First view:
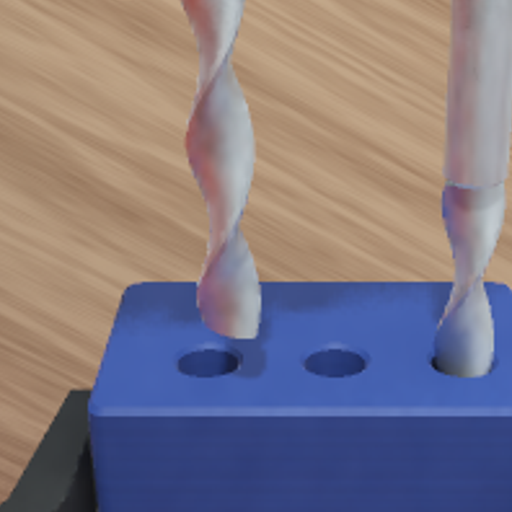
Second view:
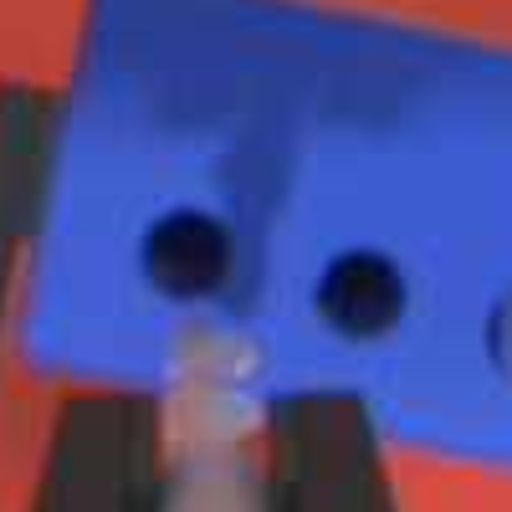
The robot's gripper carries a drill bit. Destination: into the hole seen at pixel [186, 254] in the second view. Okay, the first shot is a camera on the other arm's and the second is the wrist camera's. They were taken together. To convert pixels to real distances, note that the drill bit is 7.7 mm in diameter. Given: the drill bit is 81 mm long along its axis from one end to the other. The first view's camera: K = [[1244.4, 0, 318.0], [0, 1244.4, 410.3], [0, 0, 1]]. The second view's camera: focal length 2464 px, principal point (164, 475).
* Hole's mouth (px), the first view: (207, 359)
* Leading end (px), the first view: (230, 328)
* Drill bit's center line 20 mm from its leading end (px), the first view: (221, 175)
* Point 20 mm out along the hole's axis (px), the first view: (200, 214)
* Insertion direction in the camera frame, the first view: [0.00, 0.86, 0.51]
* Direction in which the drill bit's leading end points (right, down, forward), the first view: [0.01, 0.83, 0.56]
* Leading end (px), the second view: (211, 343)
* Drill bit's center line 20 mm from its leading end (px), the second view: (212, 401)
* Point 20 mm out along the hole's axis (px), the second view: (190, 290)
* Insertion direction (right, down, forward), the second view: [-0.01, -0.24, 0.97]
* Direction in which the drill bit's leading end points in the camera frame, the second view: [0.02, -0.29, 0.96]
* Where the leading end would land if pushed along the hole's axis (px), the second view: (209, 328)
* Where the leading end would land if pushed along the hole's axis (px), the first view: (232, 383)
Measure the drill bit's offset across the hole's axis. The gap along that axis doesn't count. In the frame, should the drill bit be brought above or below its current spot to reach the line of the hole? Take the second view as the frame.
Above
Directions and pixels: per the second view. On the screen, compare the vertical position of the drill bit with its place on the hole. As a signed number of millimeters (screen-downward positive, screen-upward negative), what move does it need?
-6.8 mm
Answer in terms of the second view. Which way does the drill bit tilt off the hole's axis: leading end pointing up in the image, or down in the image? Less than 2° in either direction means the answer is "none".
Up
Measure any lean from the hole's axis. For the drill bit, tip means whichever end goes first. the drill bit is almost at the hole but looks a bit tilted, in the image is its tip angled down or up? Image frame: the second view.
its tip is angled up.
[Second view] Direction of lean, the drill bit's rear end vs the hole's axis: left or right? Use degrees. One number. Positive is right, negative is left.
-1
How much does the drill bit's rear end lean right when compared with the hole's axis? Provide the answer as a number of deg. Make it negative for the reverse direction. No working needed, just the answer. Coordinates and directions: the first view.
-1
